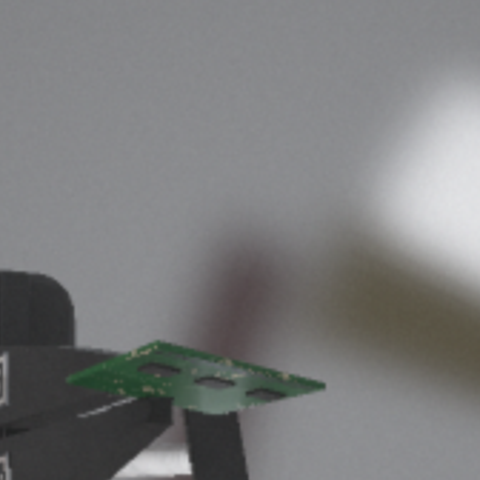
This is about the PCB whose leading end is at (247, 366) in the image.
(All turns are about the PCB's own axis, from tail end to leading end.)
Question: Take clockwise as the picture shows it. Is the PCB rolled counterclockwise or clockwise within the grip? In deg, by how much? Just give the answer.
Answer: 9° clockwise
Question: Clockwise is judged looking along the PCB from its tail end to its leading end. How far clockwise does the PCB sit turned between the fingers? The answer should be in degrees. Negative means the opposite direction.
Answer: -9
